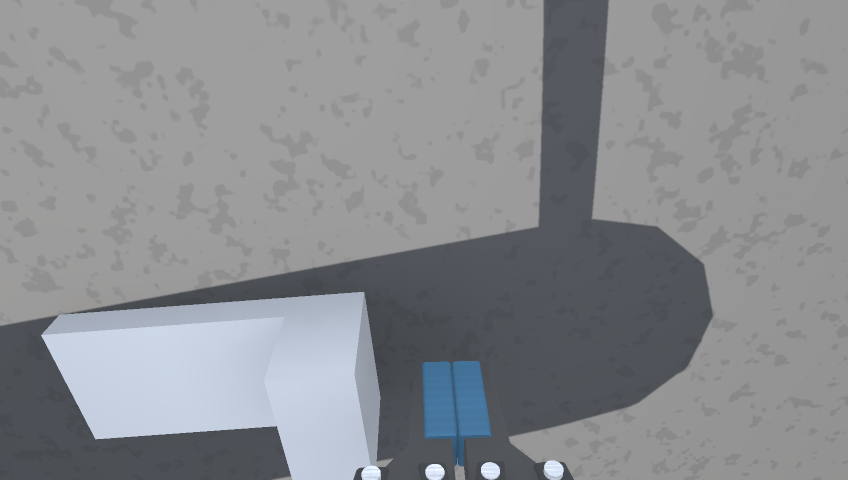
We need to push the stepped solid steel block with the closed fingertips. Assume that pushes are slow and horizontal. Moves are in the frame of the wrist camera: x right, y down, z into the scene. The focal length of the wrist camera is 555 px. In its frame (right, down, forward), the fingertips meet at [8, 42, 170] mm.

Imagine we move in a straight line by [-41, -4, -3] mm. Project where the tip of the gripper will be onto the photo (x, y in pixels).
[315, 366]

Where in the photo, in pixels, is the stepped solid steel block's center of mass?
[263, 381]

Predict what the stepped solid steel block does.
It slides, and turns counterclockwise by about 5° (seen from above).
